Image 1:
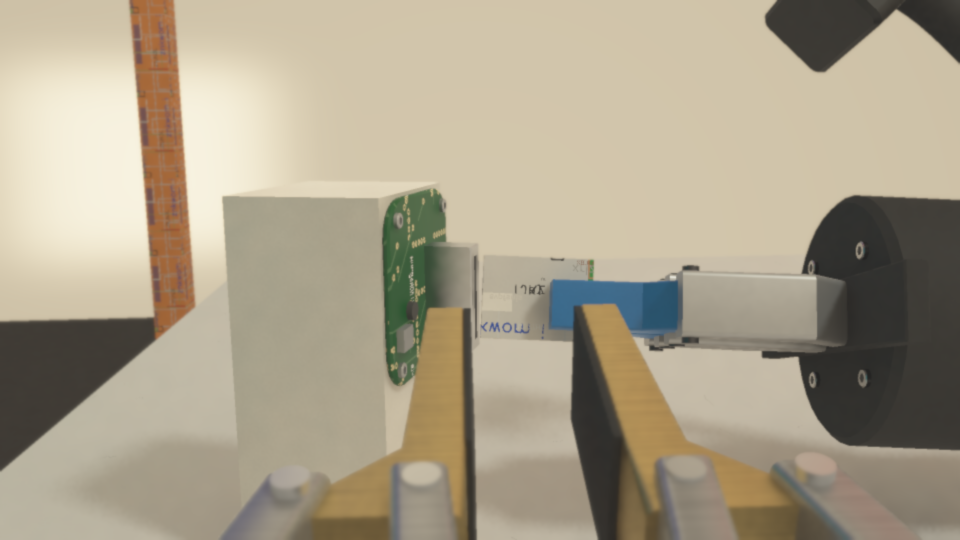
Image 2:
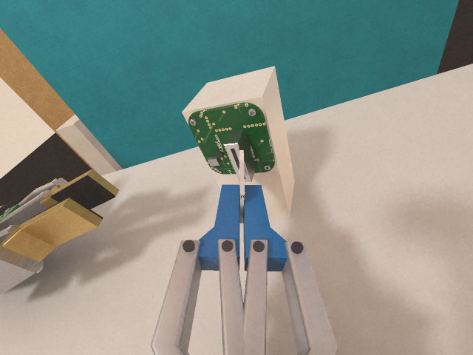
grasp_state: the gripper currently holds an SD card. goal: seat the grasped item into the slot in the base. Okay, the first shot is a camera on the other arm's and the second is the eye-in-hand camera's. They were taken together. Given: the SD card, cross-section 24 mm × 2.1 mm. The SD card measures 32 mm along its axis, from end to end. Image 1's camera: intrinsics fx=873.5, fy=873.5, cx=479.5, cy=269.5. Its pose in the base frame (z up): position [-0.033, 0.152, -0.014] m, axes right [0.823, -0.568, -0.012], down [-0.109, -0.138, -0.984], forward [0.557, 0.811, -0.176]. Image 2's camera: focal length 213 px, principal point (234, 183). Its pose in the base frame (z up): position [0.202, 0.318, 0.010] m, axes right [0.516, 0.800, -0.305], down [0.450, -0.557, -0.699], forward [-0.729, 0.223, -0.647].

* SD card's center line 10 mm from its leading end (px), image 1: (516, 297)

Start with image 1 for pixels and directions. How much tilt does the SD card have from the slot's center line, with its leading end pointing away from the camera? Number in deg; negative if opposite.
-15

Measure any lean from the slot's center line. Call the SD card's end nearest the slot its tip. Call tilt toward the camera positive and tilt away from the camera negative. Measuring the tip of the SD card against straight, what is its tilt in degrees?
+15°

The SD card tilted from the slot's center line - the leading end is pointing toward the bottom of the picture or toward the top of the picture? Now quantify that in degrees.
0°
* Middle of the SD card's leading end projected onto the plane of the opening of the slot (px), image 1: (477, 296)
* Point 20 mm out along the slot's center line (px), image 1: (544, 300)
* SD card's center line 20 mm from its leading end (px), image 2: (241, 191)
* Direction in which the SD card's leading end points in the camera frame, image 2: [0.01, -0.72, 0.69]
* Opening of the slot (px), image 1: (475, 297)

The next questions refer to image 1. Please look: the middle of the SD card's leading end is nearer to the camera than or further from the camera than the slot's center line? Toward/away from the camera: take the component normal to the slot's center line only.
Further

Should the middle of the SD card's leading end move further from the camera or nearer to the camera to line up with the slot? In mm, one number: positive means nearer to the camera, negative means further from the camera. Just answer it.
+2.0

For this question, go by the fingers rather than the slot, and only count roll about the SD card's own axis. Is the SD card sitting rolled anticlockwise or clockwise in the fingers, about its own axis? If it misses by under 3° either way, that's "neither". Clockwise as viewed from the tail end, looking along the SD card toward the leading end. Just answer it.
neither

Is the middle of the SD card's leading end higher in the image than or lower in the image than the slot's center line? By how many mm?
Higher, 0.4 mm
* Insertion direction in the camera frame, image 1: [-0.97, -0.03, 0.26]
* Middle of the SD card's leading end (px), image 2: (241, 166)
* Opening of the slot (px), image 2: (238, 164)
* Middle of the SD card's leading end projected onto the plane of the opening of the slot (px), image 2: (241, 164)

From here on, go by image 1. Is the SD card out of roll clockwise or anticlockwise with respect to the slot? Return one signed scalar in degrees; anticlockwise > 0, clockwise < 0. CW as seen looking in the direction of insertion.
-19
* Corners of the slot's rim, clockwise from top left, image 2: (230, 148), (234, 148), (245, 179), (242, 179)
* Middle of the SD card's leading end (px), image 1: (481, 296)

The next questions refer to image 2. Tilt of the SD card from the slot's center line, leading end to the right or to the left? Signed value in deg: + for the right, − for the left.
-14

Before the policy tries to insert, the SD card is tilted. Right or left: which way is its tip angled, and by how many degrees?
Left, 14 degrees
